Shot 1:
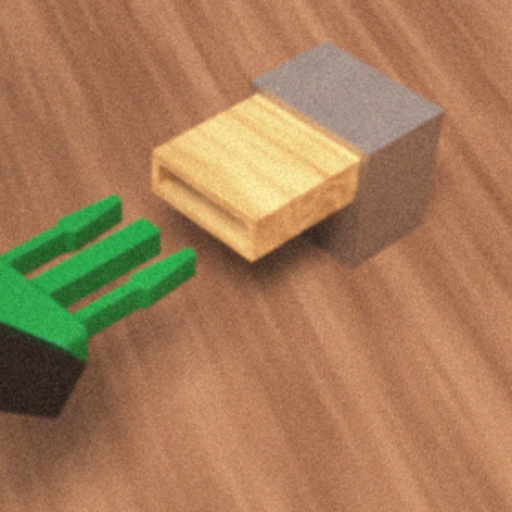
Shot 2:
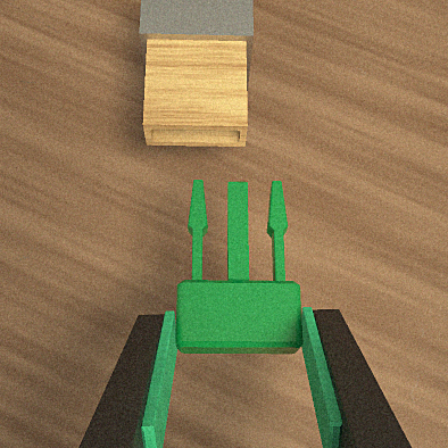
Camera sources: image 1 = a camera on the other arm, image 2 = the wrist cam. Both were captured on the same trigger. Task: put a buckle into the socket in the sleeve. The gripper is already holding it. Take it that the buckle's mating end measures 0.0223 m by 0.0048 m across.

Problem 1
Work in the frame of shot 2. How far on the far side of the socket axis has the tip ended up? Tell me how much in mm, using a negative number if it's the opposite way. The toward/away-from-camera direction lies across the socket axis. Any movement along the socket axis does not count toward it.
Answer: -11
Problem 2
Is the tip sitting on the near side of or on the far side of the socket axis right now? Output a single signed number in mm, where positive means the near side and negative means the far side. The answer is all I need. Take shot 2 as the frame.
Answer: +11
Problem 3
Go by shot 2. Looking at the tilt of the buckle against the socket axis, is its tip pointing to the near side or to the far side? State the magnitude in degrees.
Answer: 0°
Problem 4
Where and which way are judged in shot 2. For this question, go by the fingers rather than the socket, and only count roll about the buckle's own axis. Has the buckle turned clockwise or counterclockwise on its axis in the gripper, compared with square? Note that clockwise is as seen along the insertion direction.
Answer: Clockwise
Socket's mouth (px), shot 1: (201, 205)
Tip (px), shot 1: (154, 234)
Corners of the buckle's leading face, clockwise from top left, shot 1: (113, 192), (196, 253), (195, 276), (113, 216)
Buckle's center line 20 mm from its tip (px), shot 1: (59, 287)
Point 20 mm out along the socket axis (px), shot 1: (117, 254)
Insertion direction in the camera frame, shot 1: [0.74, -0.51, 0.43]
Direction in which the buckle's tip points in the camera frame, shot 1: [0.74, -0.51, 0.44]
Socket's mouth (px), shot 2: (195, 136)
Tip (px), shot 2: (237, 185)
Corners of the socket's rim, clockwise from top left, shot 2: (150, 128), (240, 130), (239, 143), (152, 141)
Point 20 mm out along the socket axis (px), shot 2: (194, 205)
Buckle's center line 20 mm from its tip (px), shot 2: (238, 266)
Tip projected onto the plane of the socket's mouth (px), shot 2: (236, 109)
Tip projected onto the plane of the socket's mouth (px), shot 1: (244, 182)
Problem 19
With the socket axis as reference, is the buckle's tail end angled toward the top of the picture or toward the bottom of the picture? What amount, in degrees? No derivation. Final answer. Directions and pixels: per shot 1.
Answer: 0°
